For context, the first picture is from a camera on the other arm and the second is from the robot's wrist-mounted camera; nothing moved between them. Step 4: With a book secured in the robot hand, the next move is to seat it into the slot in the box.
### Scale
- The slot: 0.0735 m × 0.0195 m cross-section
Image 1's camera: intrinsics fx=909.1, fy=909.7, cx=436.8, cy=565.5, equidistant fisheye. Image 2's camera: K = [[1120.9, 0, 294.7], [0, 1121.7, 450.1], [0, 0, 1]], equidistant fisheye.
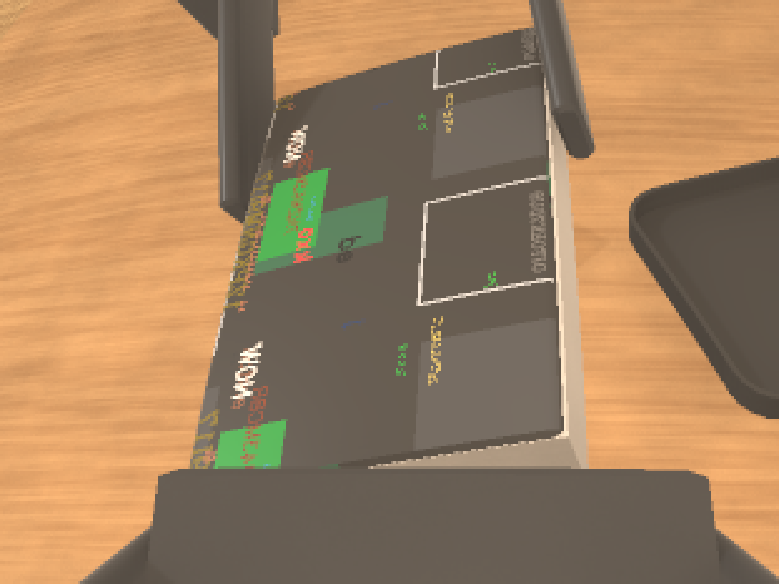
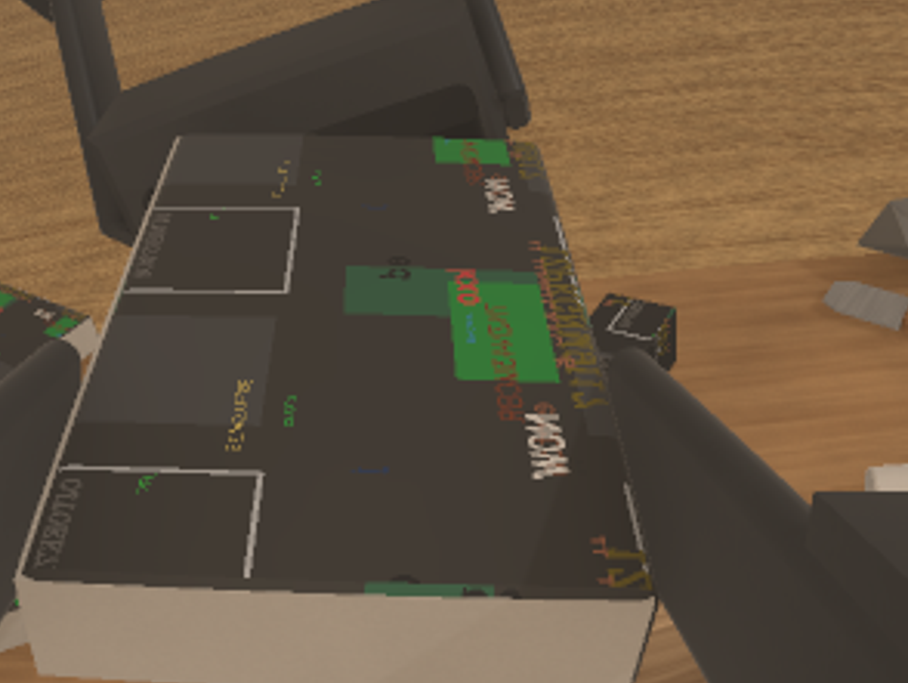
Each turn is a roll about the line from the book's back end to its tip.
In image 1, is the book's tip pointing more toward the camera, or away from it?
Toward
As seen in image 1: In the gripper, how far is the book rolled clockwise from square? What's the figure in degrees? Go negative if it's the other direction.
0
